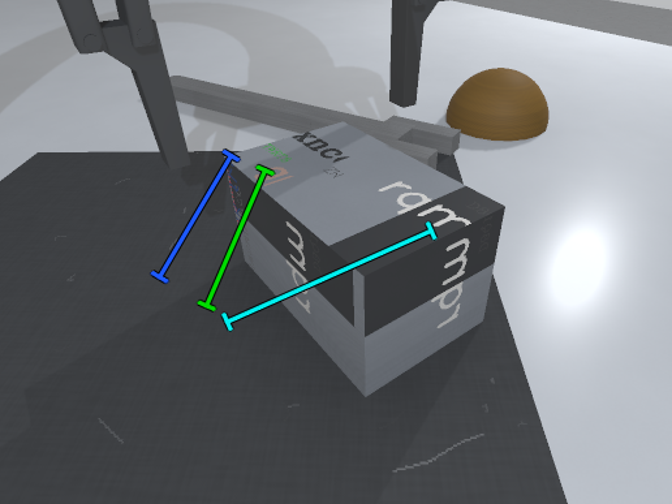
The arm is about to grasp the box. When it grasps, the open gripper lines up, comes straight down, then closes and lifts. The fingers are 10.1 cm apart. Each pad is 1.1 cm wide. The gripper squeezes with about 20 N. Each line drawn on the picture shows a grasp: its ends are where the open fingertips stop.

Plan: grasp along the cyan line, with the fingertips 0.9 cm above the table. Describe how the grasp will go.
It's held firmly, and lifts cleanly.
